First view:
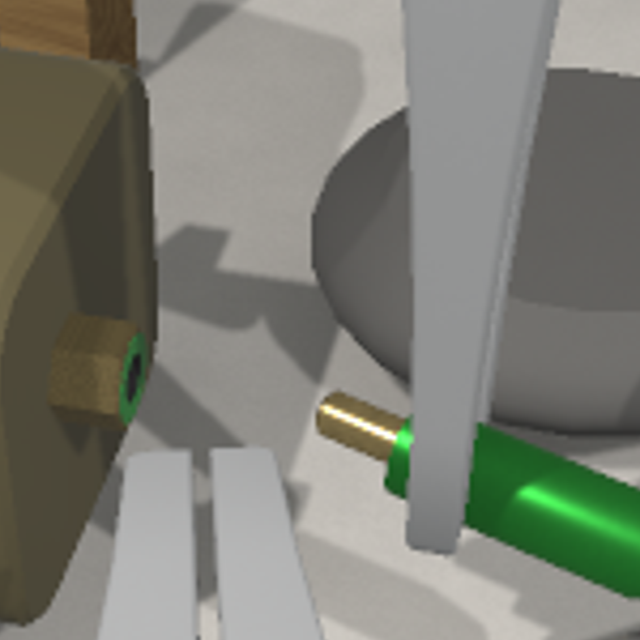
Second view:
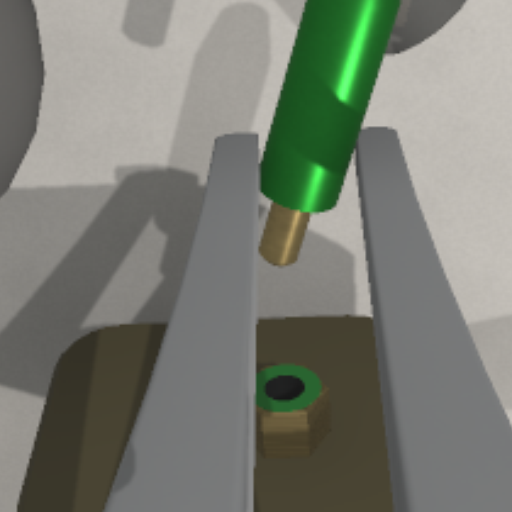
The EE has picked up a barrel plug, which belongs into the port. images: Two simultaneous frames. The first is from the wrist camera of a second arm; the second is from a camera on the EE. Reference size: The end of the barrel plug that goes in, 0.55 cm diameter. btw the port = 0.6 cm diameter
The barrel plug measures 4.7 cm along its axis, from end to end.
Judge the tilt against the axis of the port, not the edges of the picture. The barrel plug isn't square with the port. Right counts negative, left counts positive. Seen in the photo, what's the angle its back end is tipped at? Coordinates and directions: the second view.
-17°

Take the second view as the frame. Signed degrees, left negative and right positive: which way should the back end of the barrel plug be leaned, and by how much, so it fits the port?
-17°
